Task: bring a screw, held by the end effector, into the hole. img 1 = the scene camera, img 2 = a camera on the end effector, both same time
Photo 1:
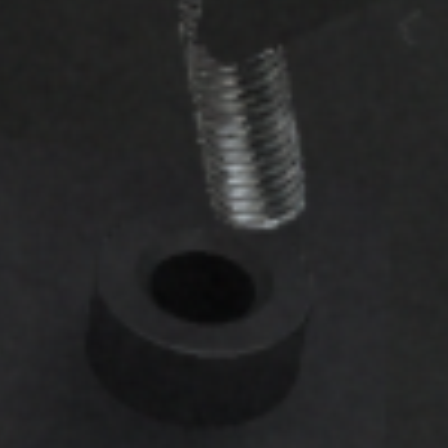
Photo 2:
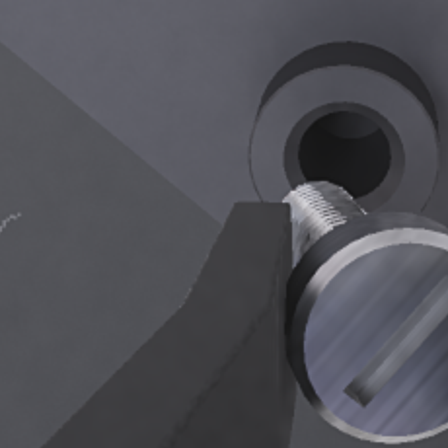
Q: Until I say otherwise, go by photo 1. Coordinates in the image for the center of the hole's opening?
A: [204, 276]

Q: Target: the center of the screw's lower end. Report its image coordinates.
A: [259, 202]

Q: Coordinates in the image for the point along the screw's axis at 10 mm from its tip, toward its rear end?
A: [249, 139]

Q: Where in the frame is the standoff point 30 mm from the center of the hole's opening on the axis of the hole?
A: [233, 100]

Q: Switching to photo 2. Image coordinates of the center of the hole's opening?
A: [344, 160]

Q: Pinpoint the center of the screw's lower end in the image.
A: [316, 222]

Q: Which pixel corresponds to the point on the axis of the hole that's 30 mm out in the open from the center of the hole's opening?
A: [335, 242]

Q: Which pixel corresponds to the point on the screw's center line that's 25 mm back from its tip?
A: [352, 271]

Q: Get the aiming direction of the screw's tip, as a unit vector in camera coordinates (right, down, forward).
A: [-0.22, -0.31, 0.93]

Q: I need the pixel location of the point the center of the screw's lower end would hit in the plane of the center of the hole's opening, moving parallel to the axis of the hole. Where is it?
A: [321, 187]

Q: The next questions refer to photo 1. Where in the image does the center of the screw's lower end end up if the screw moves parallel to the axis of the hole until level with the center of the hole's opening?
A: [246, 280]

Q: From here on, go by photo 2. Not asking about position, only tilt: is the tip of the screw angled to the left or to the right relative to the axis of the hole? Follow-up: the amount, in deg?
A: 12 deg left

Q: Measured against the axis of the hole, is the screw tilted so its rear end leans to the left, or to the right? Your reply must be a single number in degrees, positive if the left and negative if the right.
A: -12

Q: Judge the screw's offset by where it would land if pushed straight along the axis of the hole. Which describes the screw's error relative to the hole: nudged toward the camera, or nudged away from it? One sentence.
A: It's nudged away from the camera.

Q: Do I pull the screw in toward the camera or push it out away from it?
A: Pull it in toward the camera, 4.5 mm.

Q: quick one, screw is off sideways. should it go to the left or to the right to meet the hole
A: to the right

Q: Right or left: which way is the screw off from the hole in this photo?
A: It's off to the left.

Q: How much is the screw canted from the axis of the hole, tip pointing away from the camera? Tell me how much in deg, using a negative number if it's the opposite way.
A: +10

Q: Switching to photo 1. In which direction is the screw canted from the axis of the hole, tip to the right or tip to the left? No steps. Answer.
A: Right

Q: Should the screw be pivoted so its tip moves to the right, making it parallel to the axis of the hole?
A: No
